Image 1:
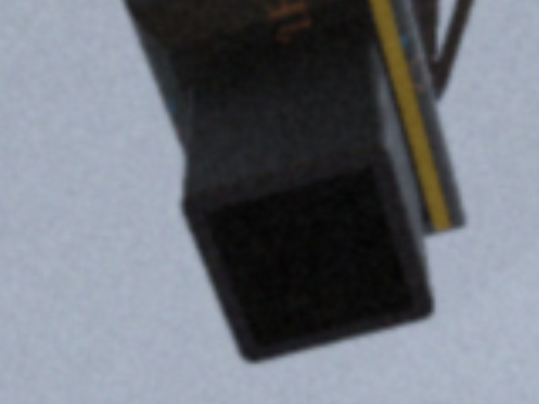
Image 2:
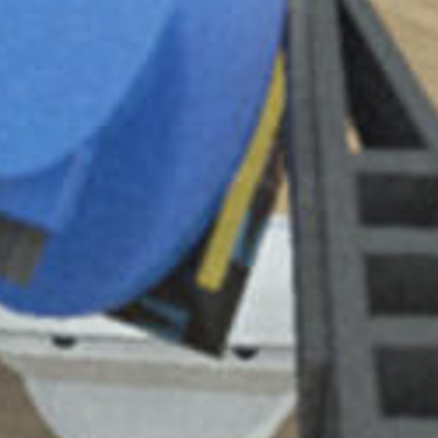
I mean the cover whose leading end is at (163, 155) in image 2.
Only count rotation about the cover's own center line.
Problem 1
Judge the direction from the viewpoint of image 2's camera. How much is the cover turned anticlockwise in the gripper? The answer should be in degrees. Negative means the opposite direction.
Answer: -19
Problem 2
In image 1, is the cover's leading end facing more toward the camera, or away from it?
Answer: toward
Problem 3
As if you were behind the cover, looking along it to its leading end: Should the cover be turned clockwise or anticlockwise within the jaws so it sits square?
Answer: anticlockwise
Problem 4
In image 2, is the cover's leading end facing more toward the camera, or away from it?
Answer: away
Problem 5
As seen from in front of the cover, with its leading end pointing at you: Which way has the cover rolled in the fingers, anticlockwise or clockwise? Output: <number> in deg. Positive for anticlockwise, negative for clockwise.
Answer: 19
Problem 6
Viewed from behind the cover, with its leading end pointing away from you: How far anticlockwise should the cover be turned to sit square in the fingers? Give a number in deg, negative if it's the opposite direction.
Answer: 19
